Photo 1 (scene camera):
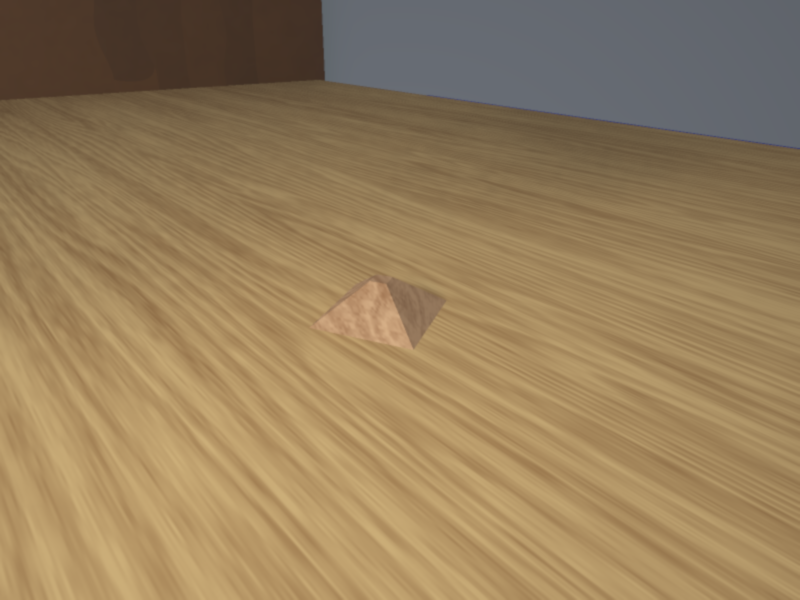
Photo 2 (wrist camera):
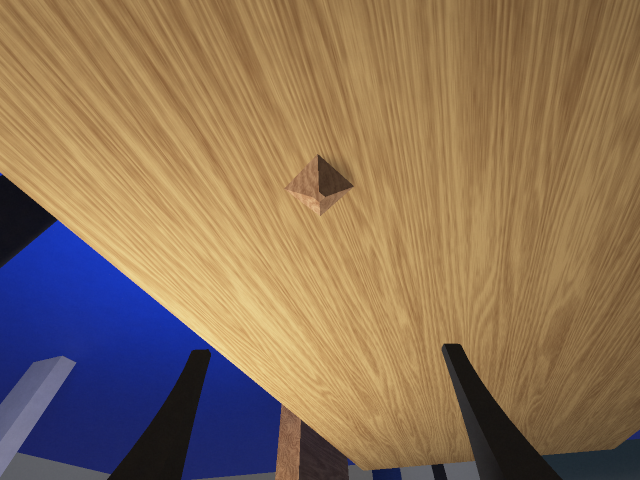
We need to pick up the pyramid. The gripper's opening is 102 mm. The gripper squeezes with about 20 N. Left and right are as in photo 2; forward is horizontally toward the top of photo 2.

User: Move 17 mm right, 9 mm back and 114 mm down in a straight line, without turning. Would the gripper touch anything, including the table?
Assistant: No
